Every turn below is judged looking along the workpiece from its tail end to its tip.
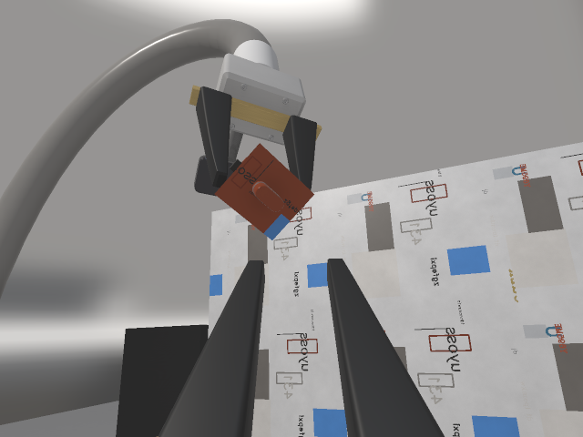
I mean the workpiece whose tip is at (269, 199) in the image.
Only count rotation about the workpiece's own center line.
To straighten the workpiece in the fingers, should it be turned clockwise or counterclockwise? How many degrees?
Clockwise, 26.8 degrees
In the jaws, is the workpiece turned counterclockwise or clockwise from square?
Counterclockwise
